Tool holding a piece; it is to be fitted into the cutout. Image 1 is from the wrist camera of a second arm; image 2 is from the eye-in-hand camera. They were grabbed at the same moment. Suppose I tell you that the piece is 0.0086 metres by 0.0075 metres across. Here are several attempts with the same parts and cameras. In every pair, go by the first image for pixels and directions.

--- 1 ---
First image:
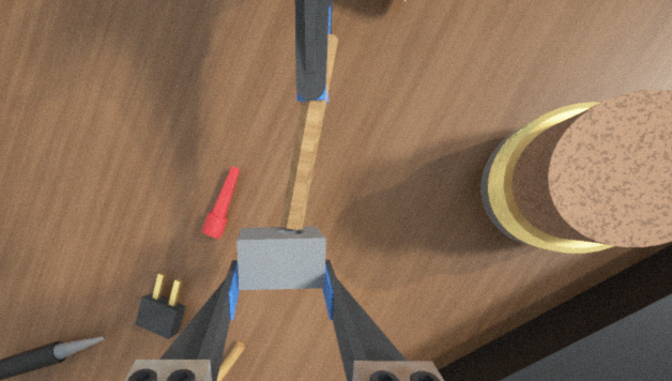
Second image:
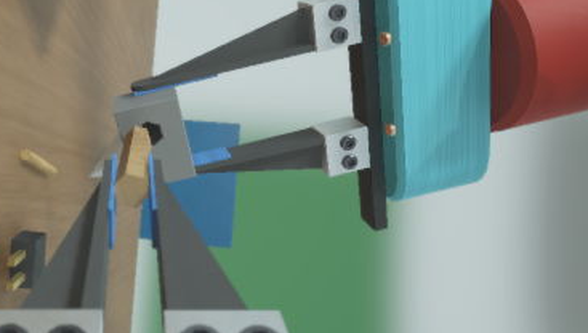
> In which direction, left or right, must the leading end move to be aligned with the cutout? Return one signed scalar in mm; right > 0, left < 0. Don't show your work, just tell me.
0.1

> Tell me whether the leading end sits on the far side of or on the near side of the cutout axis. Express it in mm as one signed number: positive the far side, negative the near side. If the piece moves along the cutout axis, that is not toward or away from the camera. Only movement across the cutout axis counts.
3.9
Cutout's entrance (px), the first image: (291, 231)
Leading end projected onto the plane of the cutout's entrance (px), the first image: (291, 229)

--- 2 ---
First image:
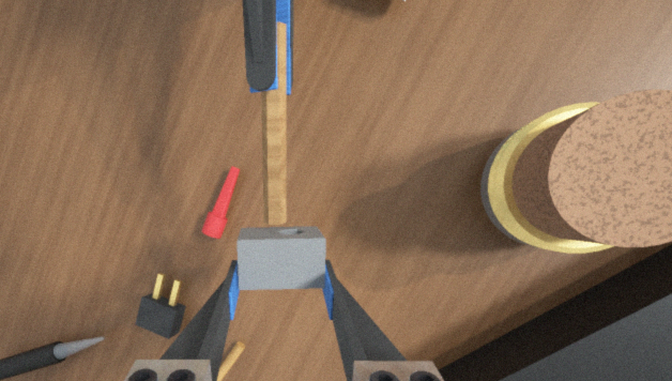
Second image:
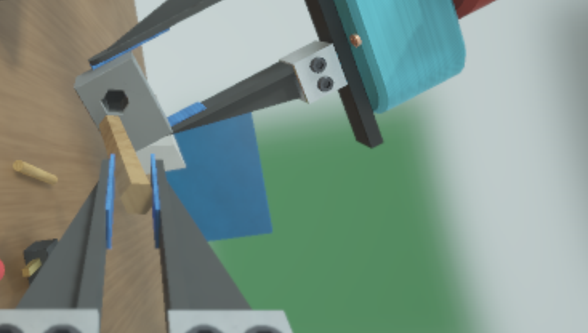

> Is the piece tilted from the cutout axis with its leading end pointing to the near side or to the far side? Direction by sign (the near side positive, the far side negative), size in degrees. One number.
-5

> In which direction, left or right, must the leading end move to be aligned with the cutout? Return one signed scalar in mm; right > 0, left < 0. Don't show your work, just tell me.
6.3

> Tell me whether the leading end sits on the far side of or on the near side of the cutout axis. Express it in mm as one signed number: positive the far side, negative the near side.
4.7
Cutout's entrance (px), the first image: (291, 231)
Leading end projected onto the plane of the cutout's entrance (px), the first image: (275, 229)

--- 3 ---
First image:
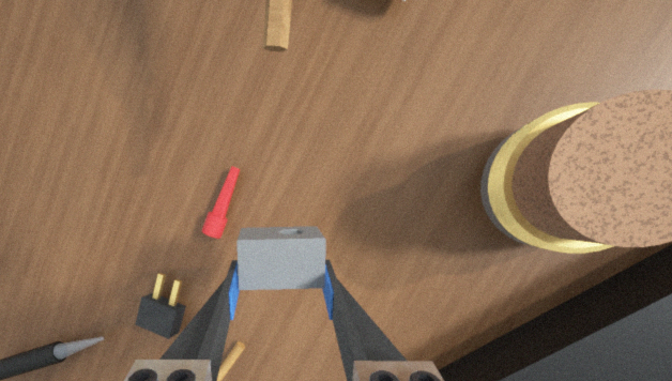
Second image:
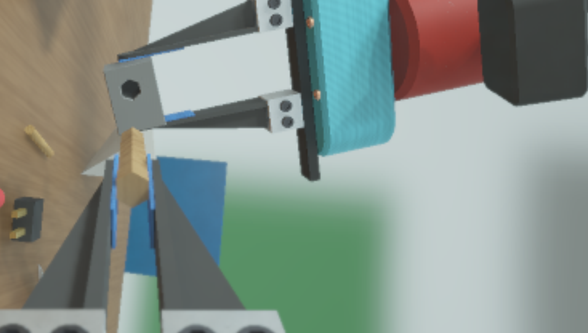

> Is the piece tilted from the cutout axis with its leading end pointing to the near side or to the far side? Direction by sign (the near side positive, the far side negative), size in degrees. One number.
0

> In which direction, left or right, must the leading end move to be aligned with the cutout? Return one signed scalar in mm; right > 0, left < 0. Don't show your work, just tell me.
5.2

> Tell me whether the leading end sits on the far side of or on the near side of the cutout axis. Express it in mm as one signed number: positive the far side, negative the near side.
0.6
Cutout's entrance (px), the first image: (291, 231)
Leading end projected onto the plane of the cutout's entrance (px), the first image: (277, 231)

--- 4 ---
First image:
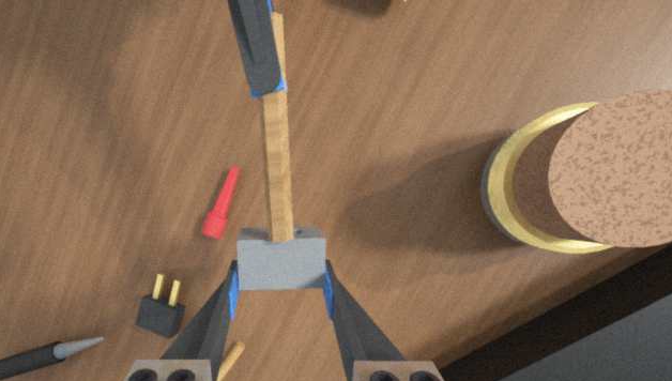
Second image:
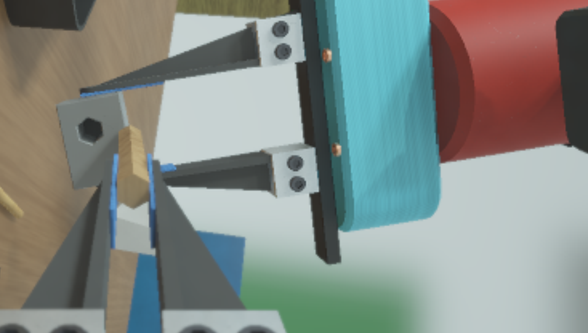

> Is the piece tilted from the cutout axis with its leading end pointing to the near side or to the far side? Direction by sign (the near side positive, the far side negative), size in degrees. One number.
-3

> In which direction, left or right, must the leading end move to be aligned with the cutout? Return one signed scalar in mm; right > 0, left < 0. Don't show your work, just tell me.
3.8

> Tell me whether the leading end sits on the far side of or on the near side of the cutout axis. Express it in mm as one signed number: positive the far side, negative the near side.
-13.4
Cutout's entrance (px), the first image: (291, 231)
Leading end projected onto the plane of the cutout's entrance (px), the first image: (281, 239)

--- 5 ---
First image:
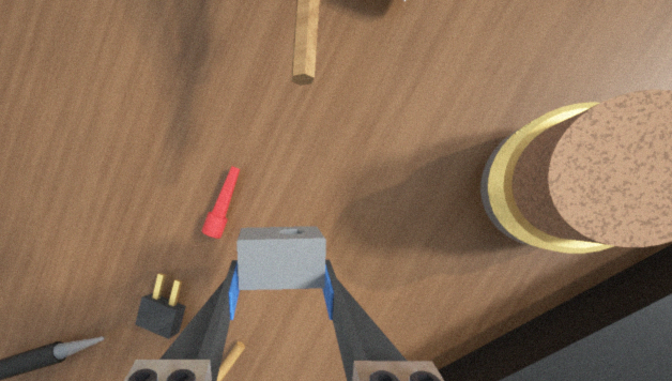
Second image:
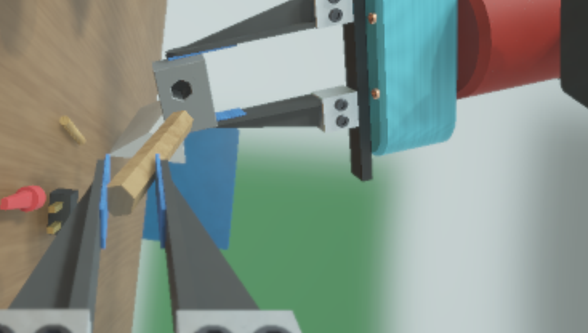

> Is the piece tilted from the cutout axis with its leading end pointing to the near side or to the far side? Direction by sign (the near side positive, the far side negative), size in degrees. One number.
17

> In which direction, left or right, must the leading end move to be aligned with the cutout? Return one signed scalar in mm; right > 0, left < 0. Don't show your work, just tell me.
-4.0

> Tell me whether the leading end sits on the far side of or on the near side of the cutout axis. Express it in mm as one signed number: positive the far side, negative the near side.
3.9
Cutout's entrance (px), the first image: (291, 231)
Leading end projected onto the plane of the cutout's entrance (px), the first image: (302, 229)

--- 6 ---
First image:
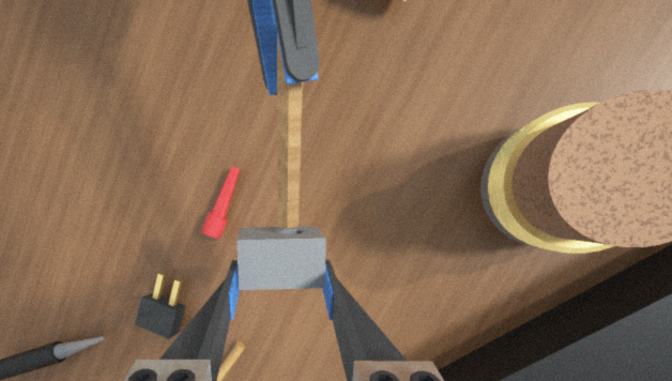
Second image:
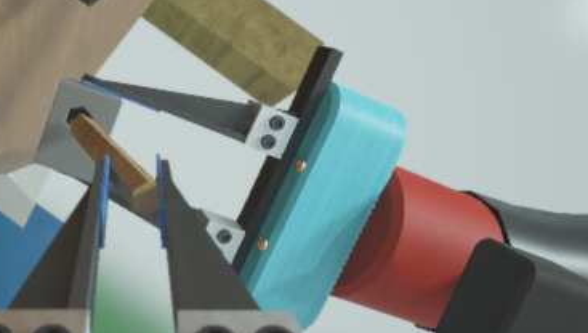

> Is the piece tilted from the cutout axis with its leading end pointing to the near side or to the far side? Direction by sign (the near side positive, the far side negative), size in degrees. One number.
-15

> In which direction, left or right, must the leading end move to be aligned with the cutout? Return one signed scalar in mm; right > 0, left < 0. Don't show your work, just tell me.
1.1

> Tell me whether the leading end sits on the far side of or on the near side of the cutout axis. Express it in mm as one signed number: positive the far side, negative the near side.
-1.5
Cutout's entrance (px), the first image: (291, 231)
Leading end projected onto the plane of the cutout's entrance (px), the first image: (288, 232)
